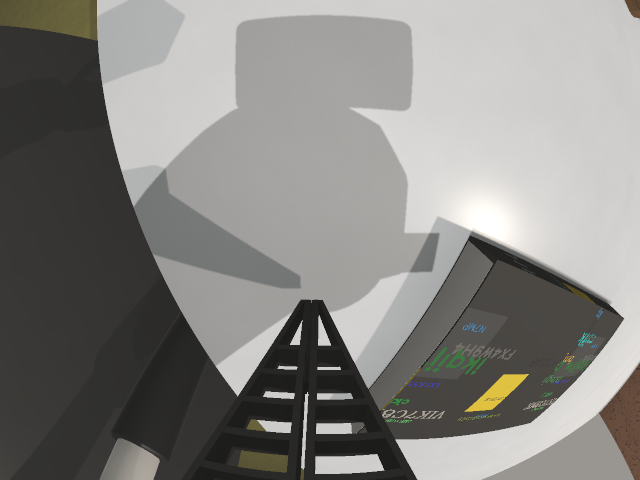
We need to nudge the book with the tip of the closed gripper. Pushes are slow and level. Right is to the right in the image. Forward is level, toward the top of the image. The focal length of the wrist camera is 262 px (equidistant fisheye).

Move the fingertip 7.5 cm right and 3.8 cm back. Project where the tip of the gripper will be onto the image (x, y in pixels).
(457, 356)

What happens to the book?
It slides along with almost no turn.
